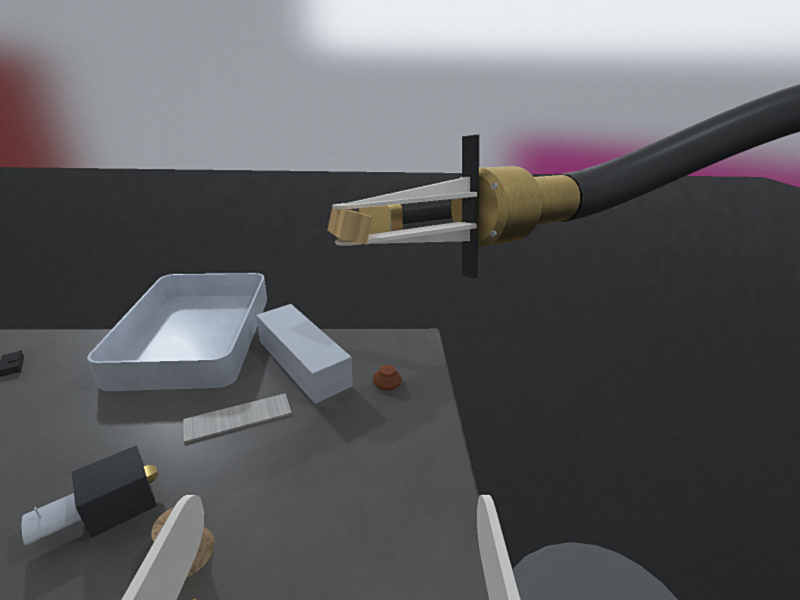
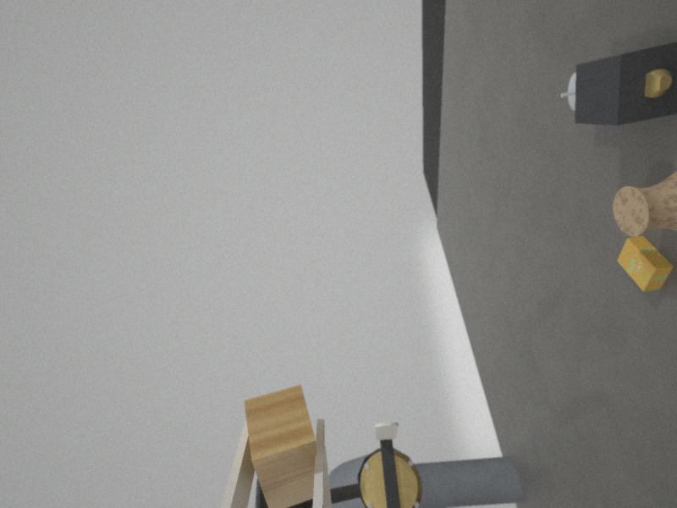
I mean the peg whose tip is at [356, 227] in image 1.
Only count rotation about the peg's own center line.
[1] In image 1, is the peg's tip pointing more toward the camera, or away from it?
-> Toward

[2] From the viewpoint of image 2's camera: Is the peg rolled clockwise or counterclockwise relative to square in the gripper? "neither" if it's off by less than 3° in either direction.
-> Counterclockwise
